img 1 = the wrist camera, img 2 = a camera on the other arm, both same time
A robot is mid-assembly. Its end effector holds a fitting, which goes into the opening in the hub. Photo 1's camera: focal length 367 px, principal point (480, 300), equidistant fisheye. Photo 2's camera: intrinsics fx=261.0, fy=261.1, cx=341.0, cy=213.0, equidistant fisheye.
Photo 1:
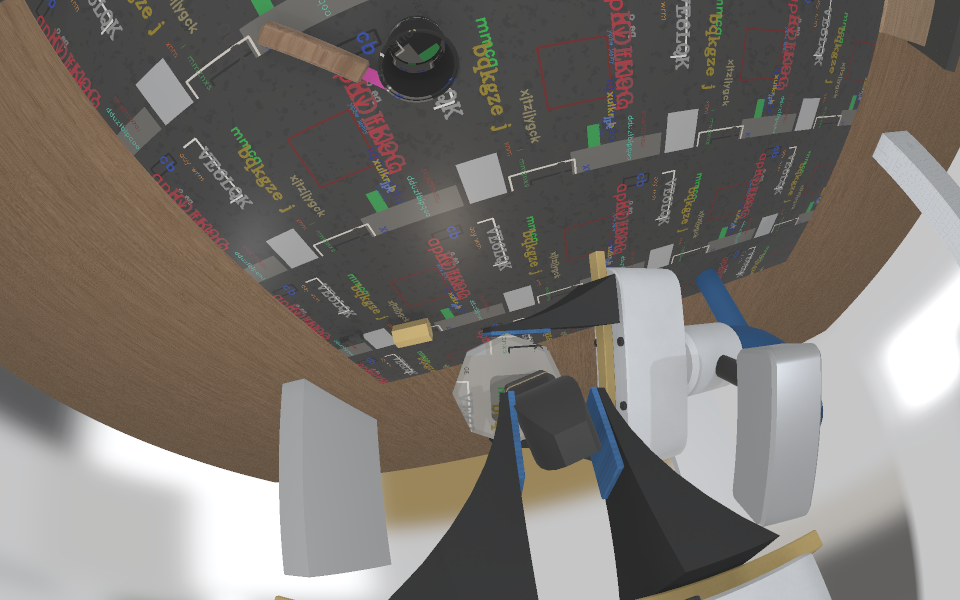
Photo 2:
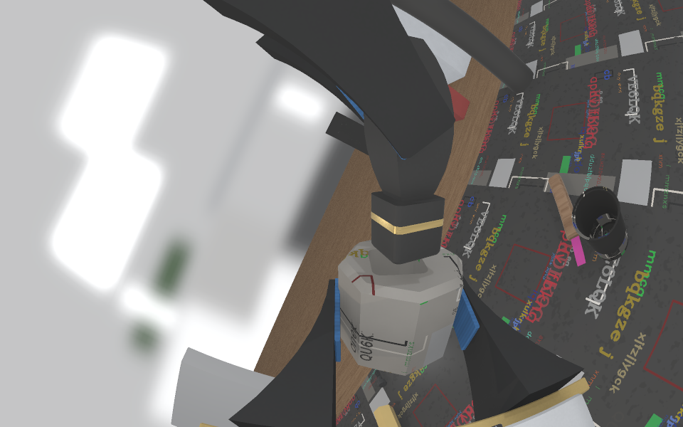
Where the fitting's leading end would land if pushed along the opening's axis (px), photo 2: (402, 268)

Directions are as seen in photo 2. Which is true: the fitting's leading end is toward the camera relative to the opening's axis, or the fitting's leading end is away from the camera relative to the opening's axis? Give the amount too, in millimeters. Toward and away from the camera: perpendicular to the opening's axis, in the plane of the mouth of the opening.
6 mm toward

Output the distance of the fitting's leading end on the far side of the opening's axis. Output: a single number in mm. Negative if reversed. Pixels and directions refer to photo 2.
-6

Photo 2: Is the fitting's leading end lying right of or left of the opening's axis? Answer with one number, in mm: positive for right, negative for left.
3
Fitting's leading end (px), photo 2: (404, 248)
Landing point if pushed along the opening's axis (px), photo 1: (528, 394)
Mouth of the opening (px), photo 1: (514, 397)
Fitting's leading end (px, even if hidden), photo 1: (531, 396)
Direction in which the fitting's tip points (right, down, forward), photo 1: [-0.02, 0.09, 1.00]
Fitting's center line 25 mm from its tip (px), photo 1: (542, 408)
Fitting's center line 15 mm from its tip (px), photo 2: (406, 206)
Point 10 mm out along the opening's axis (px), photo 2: (398, 235)

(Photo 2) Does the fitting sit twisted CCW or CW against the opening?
It sits twisted 19° CCW.

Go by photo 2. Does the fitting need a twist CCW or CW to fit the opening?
It needs a 19° twist CW.
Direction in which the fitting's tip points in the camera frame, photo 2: [0.04, 0.95, 0.31]
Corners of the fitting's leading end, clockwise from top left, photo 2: (370, 243), (411, 235), (440, 253), (395, 265)
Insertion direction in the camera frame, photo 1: [-0.02, 0.12, 0.99]
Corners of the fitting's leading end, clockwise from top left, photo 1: (503, 386), (542, 369), (557, 407), (519, 423)
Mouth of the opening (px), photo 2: (396, 260)

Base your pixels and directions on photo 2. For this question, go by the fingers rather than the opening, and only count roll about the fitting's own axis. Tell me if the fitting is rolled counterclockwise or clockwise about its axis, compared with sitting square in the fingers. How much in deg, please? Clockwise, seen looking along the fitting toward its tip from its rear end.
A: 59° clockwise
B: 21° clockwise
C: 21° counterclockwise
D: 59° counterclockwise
C
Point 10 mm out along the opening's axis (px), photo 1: (516, 401)
